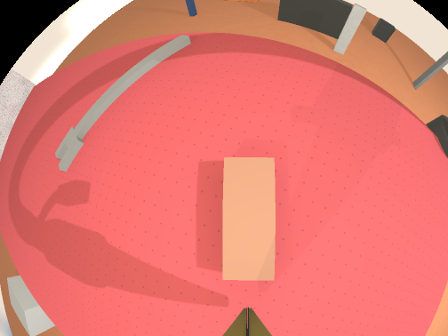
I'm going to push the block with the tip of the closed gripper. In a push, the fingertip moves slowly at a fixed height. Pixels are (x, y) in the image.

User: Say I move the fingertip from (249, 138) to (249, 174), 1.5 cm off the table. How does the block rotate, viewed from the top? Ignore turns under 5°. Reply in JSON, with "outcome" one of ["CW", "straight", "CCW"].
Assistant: {"outcome": "straight"}

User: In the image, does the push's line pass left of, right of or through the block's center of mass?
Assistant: Through it

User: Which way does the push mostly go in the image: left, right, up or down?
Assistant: down
